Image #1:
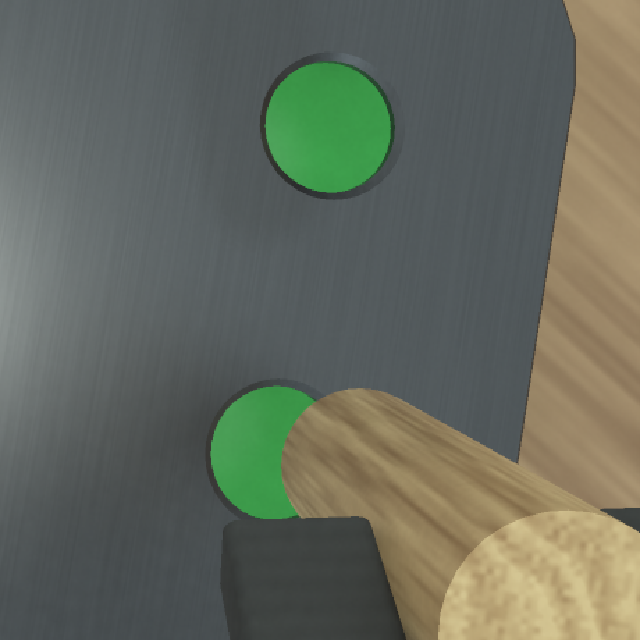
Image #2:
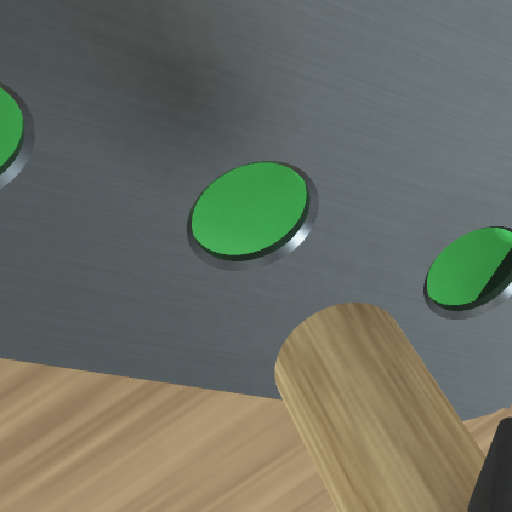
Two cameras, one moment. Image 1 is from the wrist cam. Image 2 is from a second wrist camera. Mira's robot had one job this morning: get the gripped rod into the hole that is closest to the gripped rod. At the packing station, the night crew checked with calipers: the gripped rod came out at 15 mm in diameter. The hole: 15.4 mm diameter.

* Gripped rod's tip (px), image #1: (359, 466)
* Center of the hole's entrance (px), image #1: (279, 454)
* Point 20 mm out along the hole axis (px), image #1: (335, 475)
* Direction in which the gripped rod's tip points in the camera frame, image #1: [0.04, -0.02, 1.00]
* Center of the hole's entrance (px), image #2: (254, 217)
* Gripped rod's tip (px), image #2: (339, 359)
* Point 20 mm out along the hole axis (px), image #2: (307, 319)
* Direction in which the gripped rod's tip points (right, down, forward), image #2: [-0.43, -0.44, 0.79]
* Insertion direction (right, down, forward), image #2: [-0.44, -0.55, 0.71]
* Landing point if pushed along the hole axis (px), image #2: (265, 219)
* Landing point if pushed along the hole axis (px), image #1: (281, 439)
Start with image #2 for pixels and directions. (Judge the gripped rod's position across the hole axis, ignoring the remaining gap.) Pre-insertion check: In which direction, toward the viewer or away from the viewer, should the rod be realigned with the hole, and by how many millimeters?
Toward the viewer, 1.3 mm
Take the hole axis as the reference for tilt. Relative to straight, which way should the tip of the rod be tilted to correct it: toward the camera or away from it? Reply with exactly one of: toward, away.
toward
